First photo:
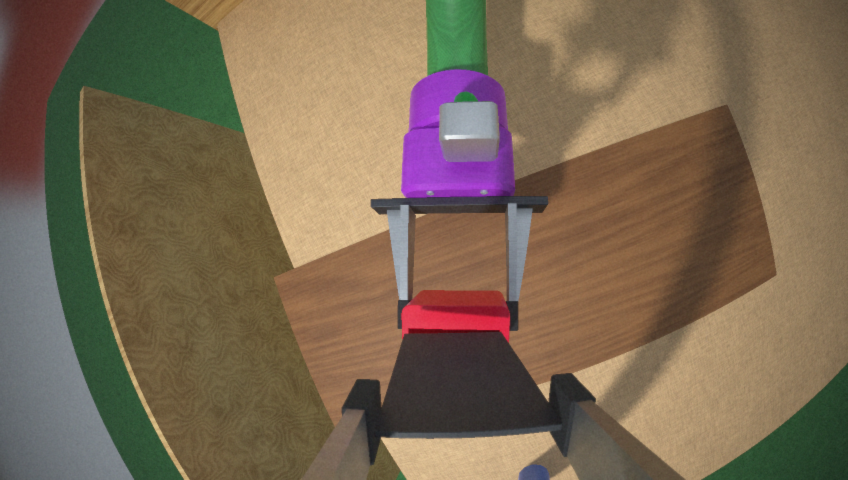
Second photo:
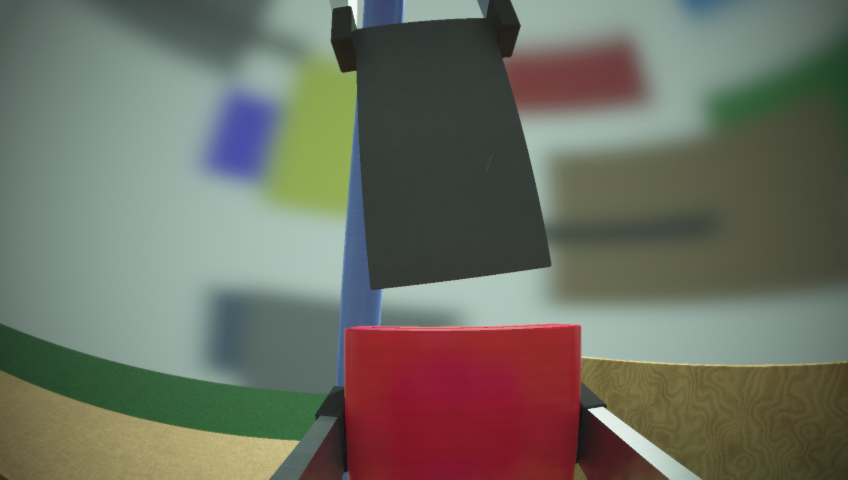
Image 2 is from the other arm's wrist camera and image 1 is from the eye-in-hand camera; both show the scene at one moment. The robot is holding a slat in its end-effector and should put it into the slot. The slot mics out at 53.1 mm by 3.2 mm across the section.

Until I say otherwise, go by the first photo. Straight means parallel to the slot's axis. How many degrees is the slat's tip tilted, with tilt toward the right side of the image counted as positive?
-7°
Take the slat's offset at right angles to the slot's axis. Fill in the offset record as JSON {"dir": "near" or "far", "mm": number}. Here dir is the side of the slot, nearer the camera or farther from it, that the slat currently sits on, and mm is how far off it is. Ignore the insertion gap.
{"dir": "near", "mm": 2.7}
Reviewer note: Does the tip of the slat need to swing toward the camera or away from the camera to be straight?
The tip needs to swing 2° toward the camera.
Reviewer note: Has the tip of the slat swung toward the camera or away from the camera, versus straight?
The tip has swung 2° away from the camera.
